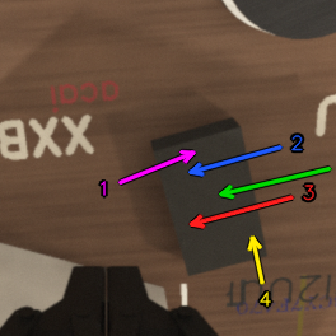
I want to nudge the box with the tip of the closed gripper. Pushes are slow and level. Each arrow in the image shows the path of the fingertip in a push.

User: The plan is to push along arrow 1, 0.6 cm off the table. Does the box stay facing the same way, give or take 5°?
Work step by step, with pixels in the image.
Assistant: The push goes from (120, 182) to (192, 152).
In the image, it goes mostly right.
The center of mass is at (209, 199).
The push's line passes above the center of mass.
Pushing right, above the center of mass, turns it clockwise.
Answer: No.
